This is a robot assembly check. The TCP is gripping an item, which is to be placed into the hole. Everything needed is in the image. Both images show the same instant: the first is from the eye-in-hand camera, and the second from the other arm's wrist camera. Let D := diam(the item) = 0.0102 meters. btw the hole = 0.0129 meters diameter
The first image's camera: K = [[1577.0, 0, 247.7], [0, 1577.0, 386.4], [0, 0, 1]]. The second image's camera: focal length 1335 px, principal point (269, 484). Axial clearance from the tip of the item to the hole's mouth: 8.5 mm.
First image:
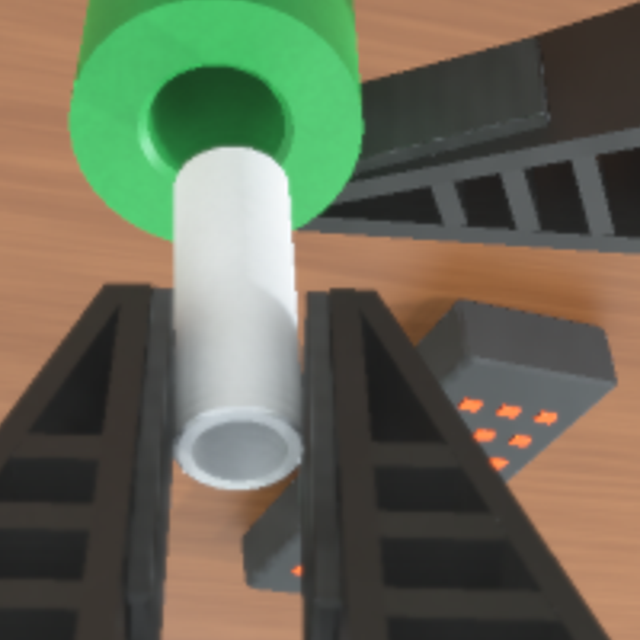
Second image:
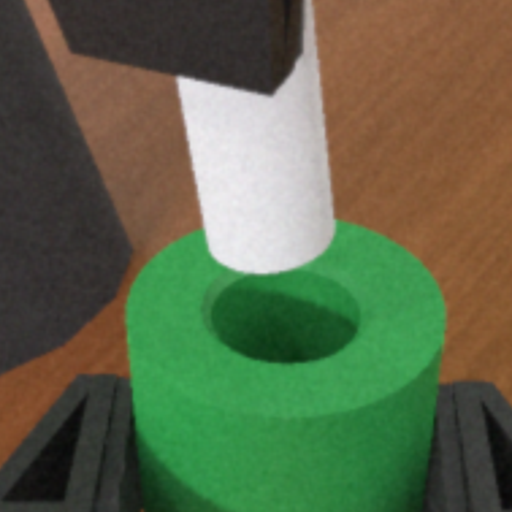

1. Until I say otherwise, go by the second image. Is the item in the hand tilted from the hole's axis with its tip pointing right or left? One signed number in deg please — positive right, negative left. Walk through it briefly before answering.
Tip at (271, 233)
10 mm back along its center line: (255, 123)
If it were straight, that would be at (271, 123)
The difference has a component of 16.6 px left
At about 13.39 px/mm, that's 16.6 / 13.39 = 1.2 mm
Its rear end leans asin(1.2 / 10) = 7° that way, so its tip points right
=> 7
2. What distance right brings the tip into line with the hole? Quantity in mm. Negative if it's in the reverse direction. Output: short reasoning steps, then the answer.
Tip at (271, 233), hole at (285, 307)
Gap along the axis ≈ 8.5 mm
Pushed straight in, it lands at (270, 316)
Its miss has a component of 15.3 px left
Scale that way ≈ 11.76 px/mm
Offset = 15.3 / 11.76 = 1.3 mm
=> 1.3
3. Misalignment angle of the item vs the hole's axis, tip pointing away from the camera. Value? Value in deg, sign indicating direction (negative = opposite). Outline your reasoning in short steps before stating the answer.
If it were straight, the item would be seen about 54° from end-on
It's seen about 55° from end-on
Its rear end leans 55 - 54 = 1° away from the camera, so its tip points toward the camera
=> -1
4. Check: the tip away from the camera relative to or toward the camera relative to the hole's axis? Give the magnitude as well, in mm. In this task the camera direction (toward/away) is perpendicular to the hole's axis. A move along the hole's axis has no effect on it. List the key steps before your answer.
The second image: tip at (271, 233), hole at (285, 307)
The first image: tip at (231, 190), hole at (215, 130)
Let g be the gap along the axis, d the offset away from the second image's camera, and s the offset to the right in the second image
s ≈ -1.3 mm
In the second image it looks 5.8 mm out along the axis: 0.78 g + 0.63 d = 5.8
In the first image it looks 1.6 mm across the axis (right is positive): -0.92 d - 0.4 s = 1.6
Solving: g = 8.4 mm, d = -1.2 mm
=> Toward, 1.2 mm
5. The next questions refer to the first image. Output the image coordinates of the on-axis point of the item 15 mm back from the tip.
(235, 312)
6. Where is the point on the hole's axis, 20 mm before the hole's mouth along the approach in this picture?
(209, 262)
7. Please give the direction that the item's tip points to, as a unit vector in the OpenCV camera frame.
[-0.03, -0.75, 0.66]
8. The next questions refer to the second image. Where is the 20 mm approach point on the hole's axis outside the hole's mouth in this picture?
(289, 96)
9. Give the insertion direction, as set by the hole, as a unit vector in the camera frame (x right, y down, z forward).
[-0.01, 0.69, 0.73]
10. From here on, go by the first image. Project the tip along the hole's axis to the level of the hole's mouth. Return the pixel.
(233, 138)
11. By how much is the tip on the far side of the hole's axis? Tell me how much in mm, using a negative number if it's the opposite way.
0.7
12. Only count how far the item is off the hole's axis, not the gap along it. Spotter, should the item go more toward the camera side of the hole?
Yes
